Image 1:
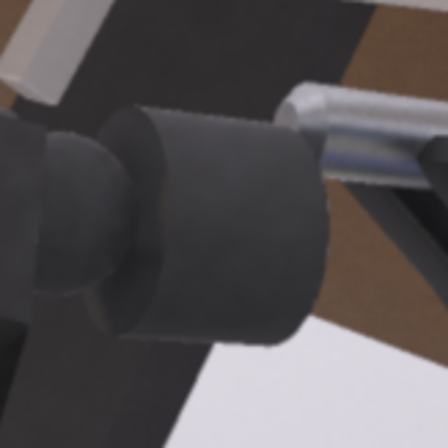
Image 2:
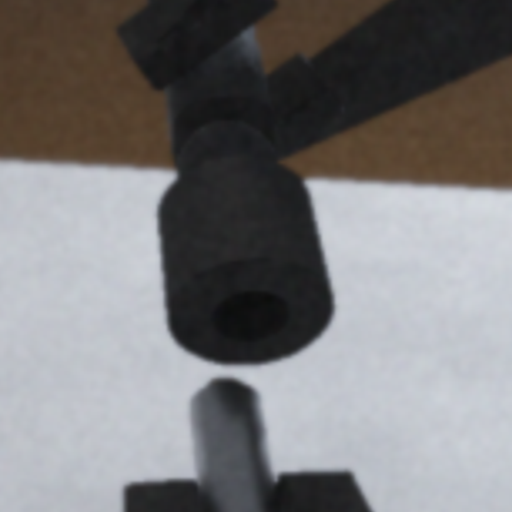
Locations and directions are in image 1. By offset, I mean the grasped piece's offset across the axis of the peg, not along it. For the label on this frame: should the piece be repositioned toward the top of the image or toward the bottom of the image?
Top
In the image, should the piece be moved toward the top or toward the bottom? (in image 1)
Top
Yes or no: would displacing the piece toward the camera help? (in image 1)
No
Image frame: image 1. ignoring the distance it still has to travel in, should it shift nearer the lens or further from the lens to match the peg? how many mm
further from the lens, 3.0 mm
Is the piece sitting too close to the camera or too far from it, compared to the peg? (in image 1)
Too close
